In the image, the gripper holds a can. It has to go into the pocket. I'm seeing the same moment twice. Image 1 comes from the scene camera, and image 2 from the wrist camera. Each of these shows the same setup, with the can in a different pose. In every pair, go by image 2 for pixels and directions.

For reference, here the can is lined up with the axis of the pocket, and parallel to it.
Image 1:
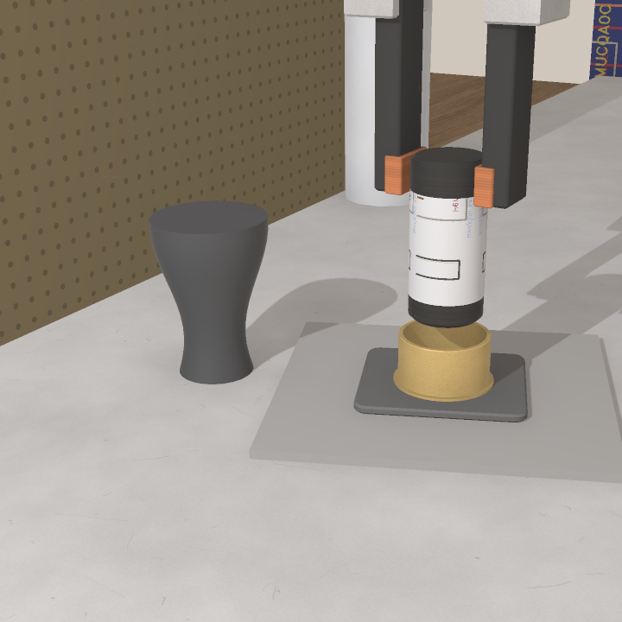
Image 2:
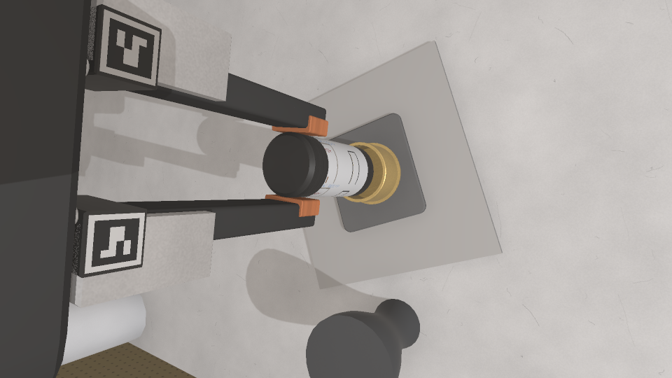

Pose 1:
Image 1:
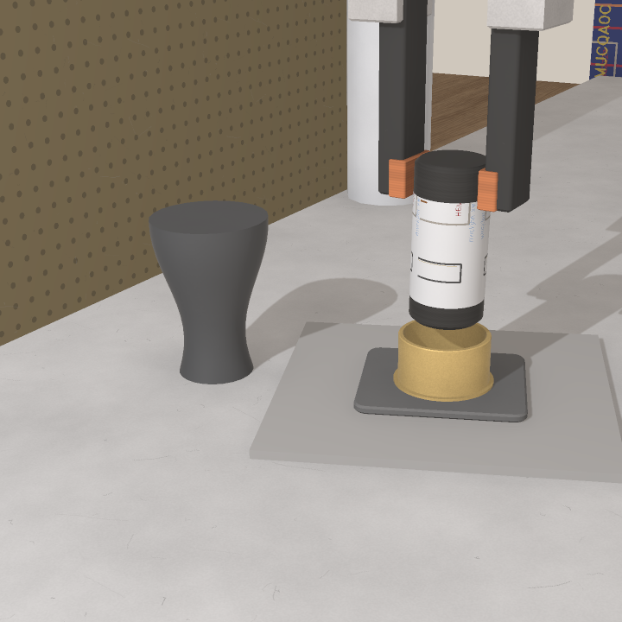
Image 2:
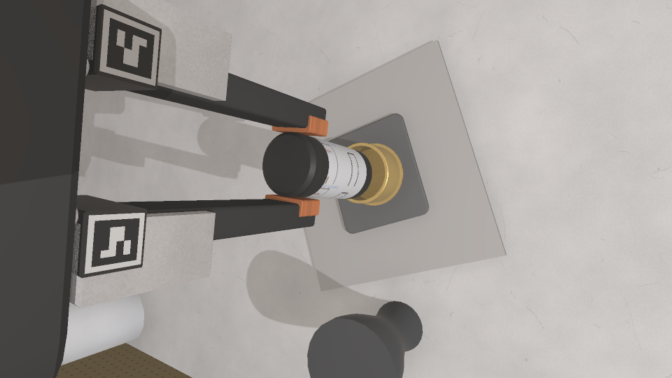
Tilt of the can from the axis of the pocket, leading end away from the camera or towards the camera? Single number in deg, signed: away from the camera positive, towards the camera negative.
1
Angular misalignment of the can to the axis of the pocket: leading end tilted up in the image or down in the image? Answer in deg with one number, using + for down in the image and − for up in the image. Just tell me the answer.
2
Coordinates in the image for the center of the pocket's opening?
(359, 173)
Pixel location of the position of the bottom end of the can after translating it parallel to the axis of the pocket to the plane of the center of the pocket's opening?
(354, 174)
